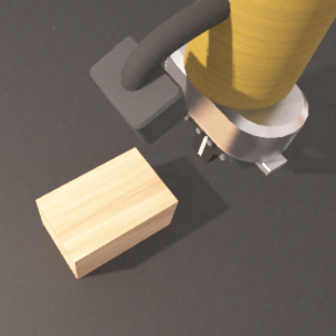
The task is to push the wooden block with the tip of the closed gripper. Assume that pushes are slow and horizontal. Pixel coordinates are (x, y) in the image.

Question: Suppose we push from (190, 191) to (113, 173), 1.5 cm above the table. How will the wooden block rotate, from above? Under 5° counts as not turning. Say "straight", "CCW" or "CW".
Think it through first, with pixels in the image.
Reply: In the image, it goes mostly left.
The center of mass is at (106, 212).
The push's line passes above the center of mass.
Pushing left, above the center of mass, turns it counterclockwise.
Answer: CCW
